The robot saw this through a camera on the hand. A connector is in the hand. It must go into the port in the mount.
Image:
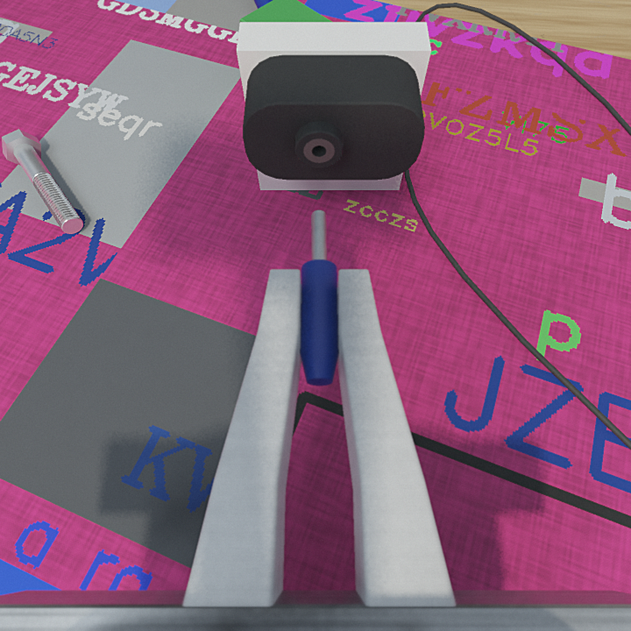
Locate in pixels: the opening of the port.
x=319, y=151

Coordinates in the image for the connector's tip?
x=318, y=213

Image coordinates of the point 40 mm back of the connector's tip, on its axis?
x=319, y=348

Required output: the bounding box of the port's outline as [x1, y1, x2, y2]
[311, 145, 326, 156]

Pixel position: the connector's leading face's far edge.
x=318, y=216

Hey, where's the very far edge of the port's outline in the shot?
x=319, y=156

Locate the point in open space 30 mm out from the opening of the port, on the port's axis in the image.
x=319, y=234

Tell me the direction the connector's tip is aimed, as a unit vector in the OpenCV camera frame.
[0.00, -0.90, 0.43]

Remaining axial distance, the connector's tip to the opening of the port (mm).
22.9 mm

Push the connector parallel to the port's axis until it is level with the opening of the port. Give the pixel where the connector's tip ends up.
x=319, y=151

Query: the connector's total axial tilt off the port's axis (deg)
0°
